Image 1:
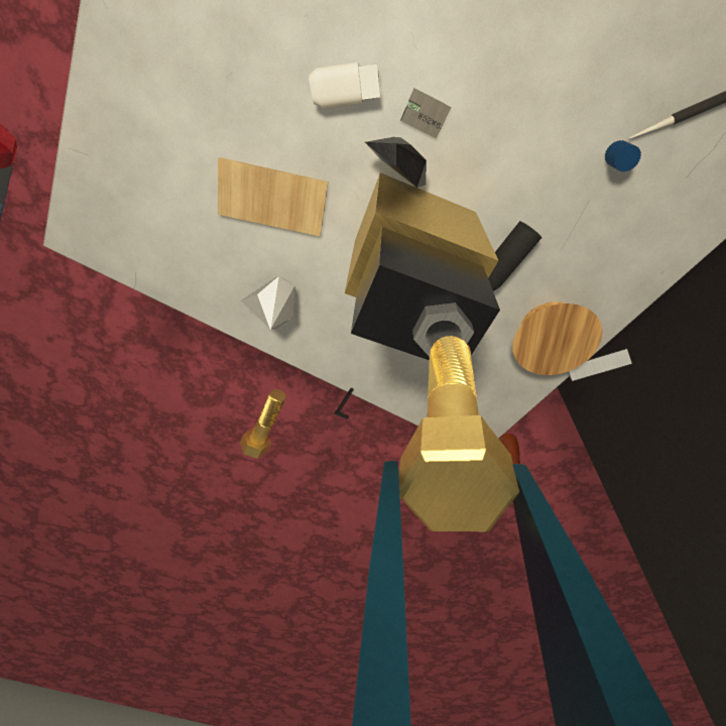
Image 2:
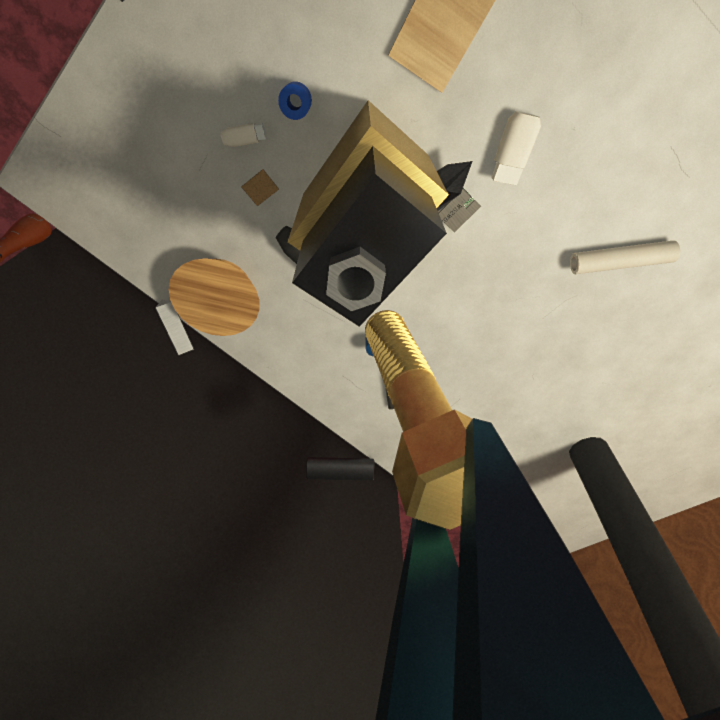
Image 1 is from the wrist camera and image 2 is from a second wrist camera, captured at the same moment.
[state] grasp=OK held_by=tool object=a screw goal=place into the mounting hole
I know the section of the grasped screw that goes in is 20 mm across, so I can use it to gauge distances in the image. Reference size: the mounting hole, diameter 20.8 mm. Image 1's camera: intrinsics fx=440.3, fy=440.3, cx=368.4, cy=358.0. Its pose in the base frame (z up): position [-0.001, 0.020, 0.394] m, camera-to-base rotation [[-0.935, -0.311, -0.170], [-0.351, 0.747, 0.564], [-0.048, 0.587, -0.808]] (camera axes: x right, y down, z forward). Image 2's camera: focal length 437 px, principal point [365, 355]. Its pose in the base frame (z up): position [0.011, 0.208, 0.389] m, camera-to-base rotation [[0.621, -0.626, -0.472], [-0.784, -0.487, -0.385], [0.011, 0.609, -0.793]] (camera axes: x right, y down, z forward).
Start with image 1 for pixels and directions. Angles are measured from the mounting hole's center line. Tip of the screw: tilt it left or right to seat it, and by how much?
Left by 3°
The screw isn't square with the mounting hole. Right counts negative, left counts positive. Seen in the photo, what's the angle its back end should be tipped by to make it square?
-3°
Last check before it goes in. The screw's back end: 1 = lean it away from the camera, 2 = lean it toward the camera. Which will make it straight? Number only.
1
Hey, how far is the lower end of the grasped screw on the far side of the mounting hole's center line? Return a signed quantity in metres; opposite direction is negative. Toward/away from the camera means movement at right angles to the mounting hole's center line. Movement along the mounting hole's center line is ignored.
-0.0142
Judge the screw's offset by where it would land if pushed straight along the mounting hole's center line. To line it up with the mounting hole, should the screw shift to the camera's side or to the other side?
the other side
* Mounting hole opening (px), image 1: [443, 335]
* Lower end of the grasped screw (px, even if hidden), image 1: [449, 353]
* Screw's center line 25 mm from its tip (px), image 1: [451, 377]
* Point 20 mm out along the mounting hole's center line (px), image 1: [446, 355]
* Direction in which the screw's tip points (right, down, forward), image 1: [0.14, -0.44, 0.89]
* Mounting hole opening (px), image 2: [355, 284]
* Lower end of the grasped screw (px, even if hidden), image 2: [384, 327]
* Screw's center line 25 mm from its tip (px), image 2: [397, 356]
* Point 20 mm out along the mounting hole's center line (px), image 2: [355, 302]
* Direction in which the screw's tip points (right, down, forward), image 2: [-0.20, -0.56, 0.80]
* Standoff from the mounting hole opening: 0.0381 m
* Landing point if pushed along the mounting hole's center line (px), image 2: [381, 288]
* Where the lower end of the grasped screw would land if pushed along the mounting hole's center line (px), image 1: [443, 314]
